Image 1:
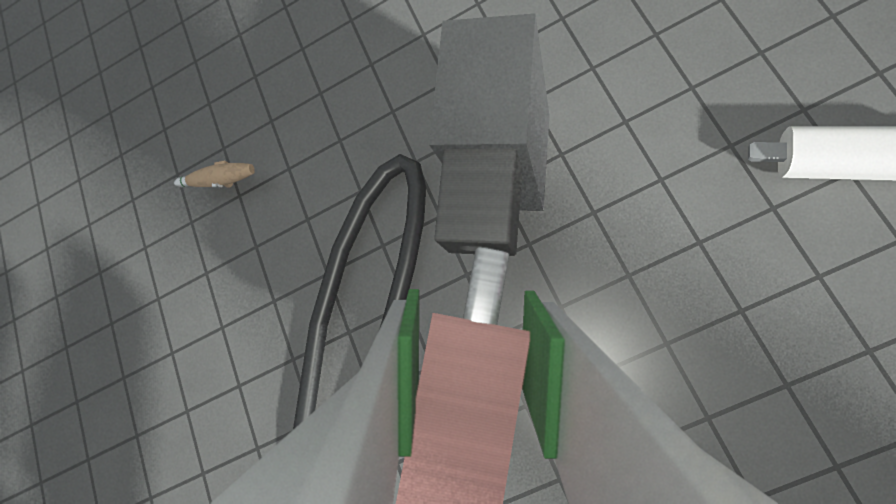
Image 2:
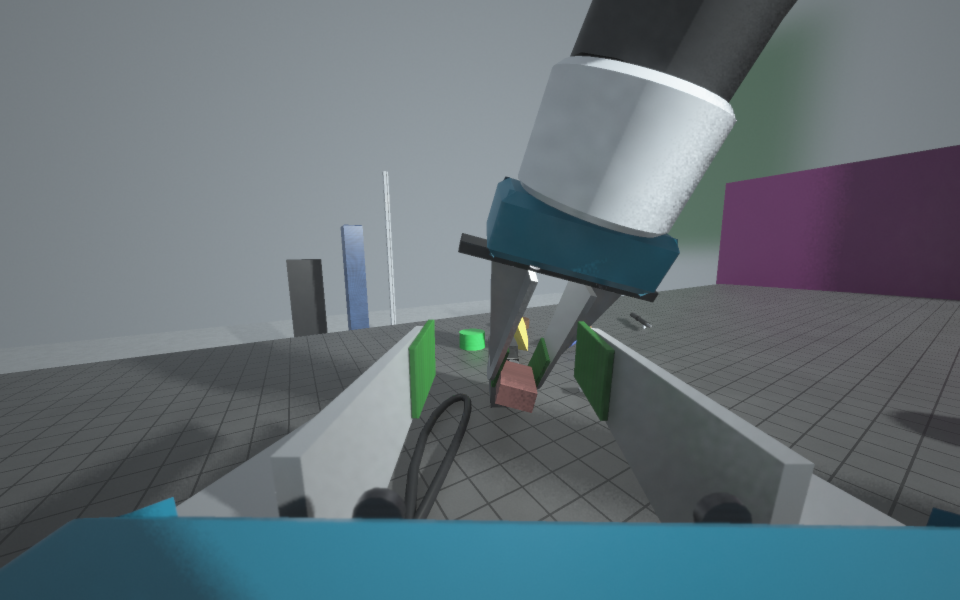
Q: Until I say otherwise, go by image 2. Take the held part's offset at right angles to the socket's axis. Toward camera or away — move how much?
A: 2 mm away from the camera.
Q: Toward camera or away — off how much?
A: 2 mm toward the camera.
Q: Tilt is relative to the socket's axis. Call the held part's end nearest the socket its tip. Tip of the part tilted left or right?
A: Right
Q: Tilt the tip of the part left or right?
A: Left
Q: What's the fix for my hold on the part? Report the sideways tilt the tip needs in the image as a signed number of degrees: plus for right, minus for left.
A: -5°
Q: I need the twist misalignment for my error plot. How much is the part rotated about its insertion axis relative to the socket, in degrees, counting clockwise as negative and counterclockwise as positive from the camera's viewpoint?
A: -15°
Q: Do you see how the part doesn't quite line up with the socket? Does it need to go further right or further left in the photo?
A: It needs to go further left.
